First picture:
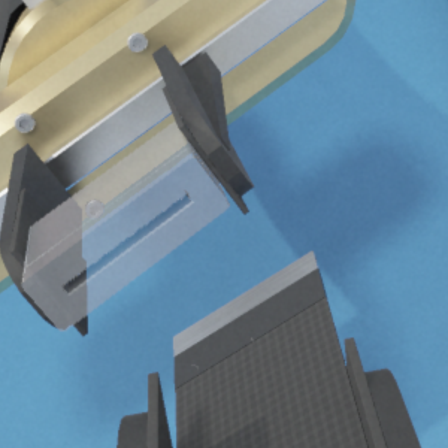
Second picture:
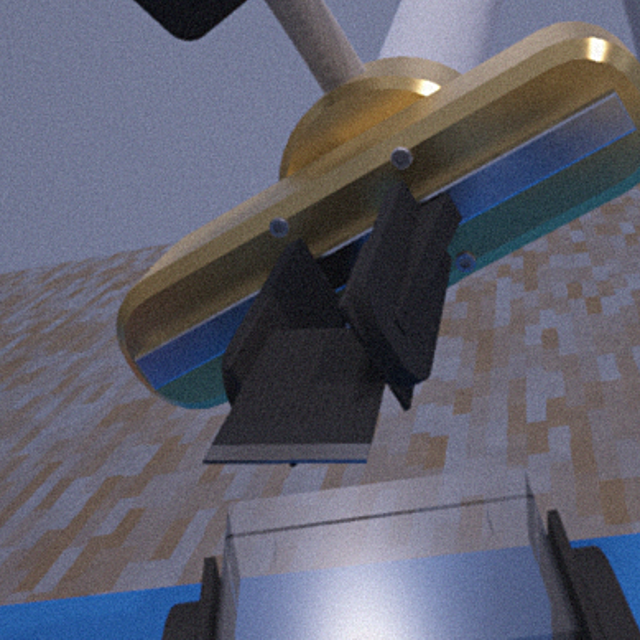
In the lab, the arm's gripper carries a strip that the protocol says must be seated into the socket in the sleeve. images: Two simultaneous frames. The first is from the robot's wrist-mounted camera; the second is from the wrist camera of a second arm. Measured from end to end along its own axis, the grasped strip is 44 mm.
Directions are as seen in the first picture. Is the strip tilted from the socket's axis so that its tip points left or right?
right
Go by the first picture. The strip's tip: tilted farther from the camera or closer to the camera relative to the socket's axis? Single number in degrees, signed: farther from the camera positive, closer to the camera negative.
-10.3
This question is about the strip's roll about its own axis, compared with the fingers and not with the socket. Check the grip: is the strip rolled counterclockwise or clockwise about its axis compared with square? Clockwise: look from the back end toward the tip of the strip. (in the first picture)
counterclockwise
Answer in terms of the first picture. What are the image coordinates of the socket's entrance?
(128, 244)
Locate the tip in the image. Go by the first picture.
(243, 295)
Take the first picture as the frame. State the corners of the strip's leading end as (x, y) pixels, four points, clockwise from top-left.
(175, 335), (310, 251), (312, 254), (178, 338)
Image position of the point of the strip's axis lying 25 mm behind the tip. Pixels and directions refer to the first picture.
(263, 435)
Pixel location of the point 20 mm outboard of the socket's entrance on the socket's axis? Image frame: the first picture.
(136, 300)
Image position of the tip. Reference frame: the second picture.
(283, 461)
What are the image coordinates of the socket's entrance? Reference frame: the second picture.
(381, 522)
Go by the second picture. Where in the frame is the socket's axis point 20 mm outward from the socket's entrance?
(369, 417)
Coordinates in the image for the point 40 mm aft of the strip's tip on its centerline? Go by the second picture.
(332, 338)
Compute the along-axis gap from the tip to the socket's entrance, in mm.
23 mm
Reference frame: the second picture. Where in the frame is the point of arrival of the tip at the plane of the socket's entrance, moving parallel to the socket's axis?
(281, 589)
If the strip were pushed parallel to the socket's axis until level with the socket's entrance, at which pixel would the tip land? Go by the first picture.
(217, 232)
